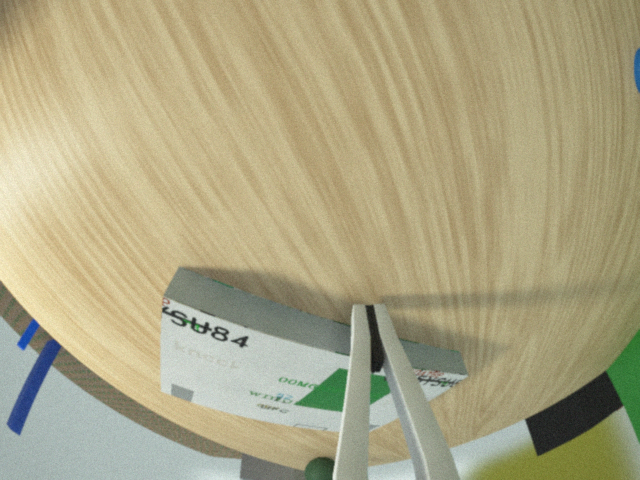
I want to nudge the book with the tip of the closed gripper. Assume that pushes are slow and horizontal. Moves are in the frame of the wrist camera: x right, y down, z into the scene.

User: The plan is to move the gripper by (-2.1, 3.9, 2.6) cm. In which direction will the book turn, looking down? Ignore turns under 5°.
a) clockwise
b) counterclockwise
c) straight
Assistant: c

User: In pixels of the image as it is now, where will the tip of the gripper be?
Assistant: (325, 358)
